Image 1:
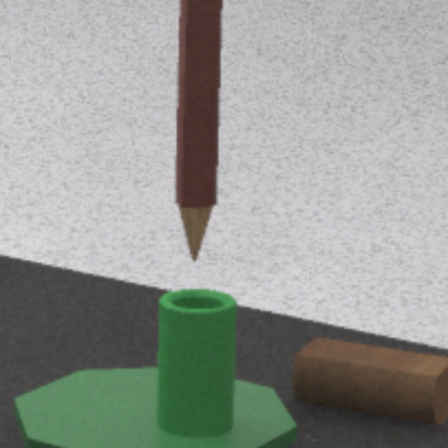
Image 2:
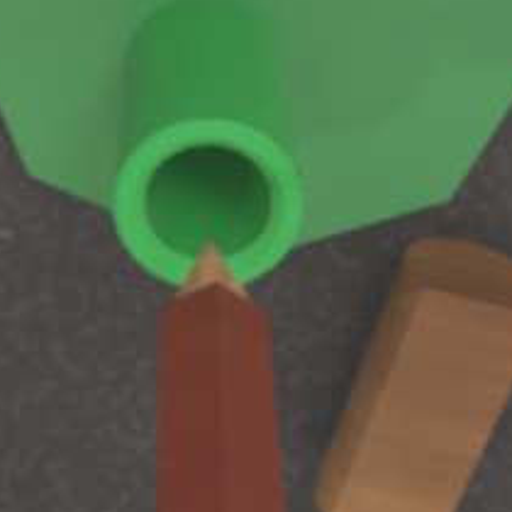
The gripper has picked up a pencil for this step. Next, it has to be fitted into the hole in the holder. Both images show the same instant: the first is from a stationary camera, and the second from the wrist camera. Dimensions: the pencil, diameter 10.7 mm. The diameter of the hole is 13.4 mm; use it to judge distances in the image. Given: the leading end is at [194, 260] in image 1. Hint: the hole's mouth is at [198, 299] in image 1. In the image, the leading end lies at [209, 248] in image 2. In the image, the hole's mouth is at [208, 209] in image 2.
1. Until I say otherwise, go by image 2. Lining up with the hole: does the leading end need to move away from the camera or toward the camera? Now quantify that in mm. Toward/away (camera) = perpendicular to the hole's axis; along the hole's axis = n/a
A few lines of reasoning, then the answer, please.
Image 2: leading end at [209, 248], hole at [208, 209]
Image 1: leading end at [194, 260], hole at [198, 299]
Let g be the gap along the axis, d the offset away from image 2's camera, and s the offset to the right in image 2
s ≈ 0.0 mm
In image 2 it looks 3.8 mm out along the axis: 0.47 g + 0.88 d = 3.8
In image 1 it looks 9.8 mm out along the axis: 0.95 g - 0.03 d + 0.3 s = 9.8
Solving: g = 10.3 mm, d = -1.2 mm
=> Away, 1.2 mm
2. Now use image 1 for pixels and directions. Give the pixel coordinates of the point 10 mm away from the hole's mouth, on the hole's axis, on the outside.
[199, 261]
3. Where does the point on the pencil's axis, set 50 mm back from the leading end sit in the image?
[199, 65]
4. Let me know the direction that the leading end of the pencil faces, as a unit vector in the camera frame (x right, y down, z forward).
[-0.02, 0.97, 0.23]
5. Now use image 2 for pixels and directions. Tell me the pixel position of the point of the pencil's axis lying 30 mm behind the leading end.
[215, 433]
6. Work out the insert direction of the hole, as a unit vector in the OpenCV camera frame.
[-0.04, -0.62, 0.78]
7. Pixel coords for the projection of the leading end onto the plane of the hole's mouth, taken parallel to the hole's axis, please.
[207, 198]
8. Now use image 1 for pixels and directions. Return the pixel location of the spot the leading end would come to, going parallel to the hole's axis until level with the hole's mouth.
[193, 299]
